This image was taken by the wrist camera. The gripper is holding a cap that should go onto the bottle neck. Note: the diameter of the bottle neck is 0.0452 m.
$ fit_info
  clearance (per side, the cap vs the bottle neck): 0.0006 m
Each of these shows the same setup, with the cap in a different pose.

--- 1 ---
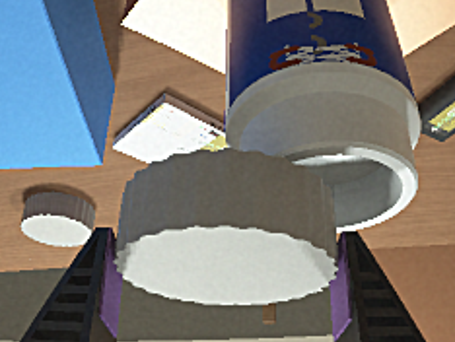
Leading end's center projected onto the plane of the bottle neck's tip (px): [228, 195]

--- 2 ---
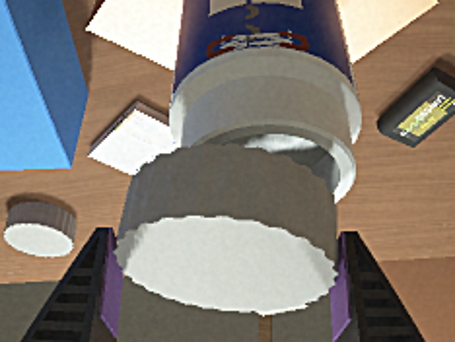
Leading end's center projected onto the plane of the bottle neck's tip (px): [232, 180]

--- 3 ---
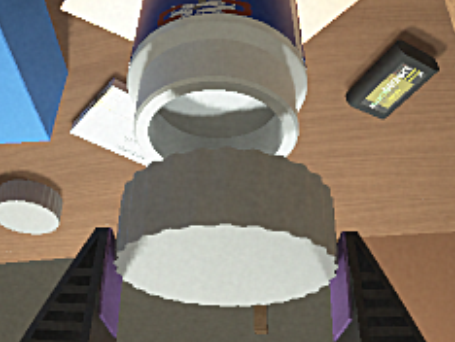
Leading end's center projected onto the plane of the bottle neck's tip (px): [228, 132]

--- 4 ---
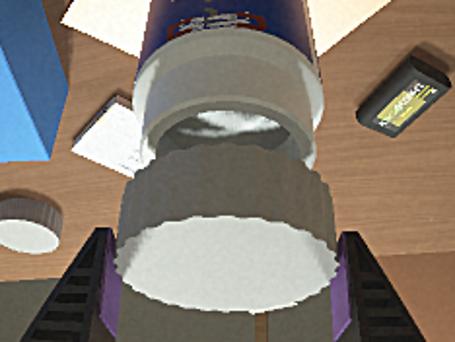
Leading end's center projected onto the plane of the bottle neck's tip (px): [227, 165]
